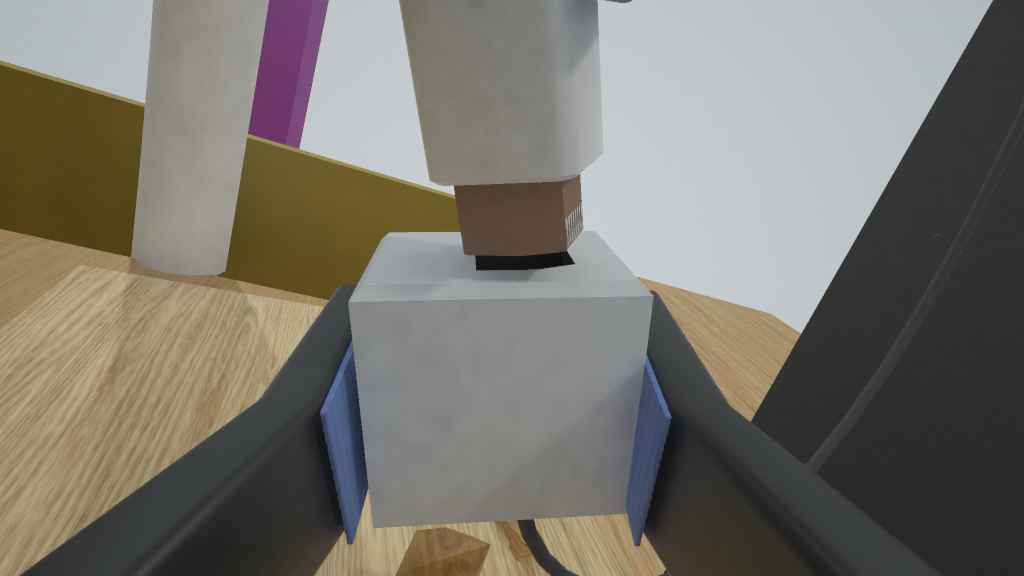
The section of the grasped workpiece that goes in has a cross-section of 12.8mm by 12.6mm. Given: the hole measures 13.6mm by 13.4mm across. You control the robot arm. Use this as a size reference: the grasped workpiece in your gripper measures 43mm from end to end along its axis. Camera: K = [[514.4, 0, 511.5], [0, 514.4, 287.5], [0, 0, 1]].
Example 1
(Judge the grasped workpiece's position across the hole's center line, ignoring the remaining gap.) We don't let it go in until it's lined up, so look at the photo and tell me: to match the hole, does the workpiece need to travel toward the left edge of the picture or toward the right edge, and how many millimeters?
Toward the left edge, 0.8 mm
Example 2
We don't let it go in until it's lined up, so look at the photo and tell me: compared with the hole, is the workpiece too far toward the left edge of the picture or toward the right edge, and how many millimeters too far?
Toward the right edge, 0.8 mm
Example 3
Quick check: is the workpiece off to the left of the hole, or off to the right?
It's off to the right.
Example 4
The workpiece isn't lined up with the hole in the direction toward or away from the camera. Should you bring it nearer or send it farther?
Farther
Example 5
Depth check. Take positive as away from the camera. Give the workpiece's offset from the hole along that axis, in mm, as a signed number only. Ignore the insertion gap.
-5.2
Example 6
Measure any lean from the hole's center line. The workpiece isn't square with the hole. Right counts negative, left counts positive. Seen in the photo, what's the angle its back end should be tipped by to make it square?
-7°
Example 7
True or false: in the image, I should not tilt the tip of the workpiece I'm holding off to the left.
False
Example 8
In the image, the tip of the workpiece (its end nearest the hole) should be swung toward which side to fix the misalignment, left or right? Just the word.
left
